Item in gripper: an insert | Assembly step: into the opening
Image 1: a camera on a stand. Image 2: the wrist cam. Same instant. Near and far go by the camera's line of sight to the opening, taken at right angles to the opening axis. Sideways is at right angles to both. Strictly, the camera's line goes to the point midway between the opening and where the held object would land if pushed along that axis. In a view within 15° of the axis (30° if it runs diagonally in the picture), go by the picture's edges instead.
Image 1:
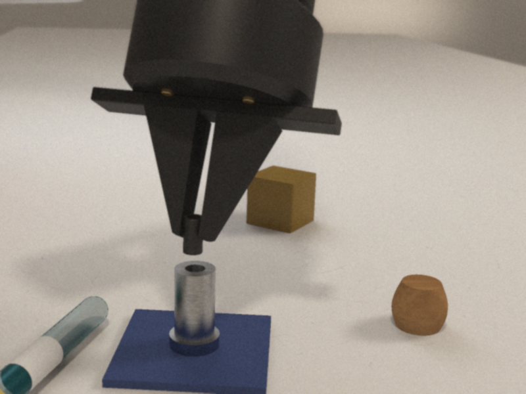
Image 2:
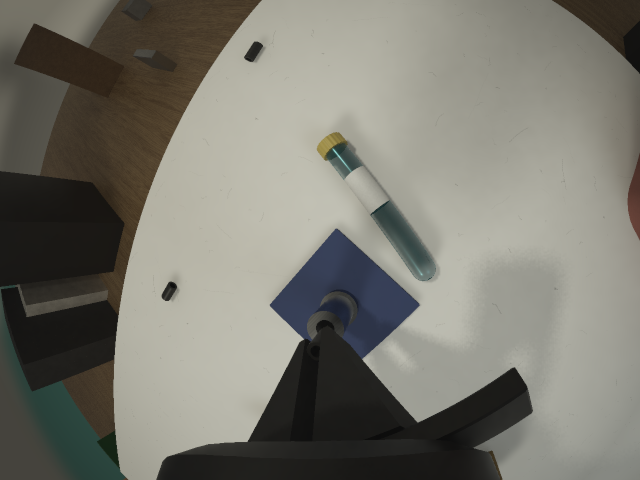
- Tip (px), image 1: [192, 251]
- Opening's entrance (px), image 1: [195, 268]
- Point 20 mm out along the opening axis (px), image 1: [195, 221]
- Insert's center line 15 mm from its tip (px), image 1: [193, 216]
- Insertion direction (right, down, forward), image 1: [-0.03, 0.96, 0.28]
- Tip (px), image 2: [327, 336]
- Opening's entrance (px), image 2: [325, 328]
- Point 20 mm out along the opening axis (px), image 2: [311, 347]
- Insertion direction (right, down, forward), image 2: [0.25, -0.02, 0.97]
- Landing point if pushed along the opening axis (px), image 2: [331, 330]
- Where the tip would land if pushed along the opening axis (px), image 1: [192, 265]
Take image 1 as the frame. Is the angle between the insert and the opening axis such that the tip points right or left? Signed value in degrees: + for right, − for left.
-1
